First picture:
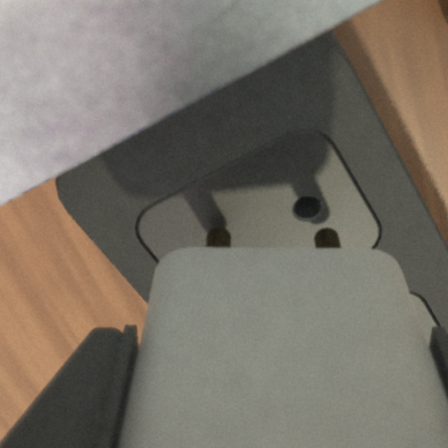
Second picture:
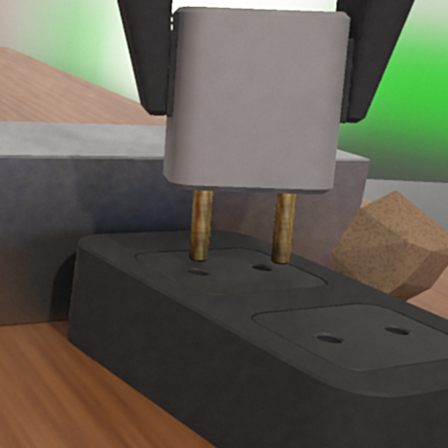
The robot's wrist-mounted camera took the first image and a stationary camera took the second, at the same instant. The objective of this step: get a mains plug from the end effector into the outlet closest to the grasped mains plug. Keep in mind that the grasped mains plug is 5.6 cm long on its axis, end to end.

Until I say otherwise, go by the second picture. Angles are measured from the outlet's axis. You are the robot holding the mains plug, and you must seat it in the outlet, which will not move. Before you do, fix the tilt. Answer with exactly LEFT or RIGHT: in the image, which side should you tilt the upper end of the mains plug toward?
RIGHT

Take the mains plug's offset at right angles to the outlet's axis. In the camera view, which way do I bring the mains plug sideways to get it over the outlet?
To the left

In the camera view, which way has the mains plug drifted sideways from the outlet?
To the right

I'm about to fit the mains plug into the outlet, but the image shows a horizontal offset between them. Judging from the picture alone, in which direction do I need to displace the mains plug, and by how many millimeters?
Left, 2 mm.

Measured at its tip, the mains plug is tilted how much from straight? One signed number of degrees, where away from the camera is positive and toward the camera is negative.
-2°

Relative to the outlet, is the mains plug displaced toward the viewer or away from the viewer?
Away from the viewer

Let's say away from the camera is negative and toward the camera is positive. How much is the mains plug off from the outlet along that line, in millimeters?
-1 mm
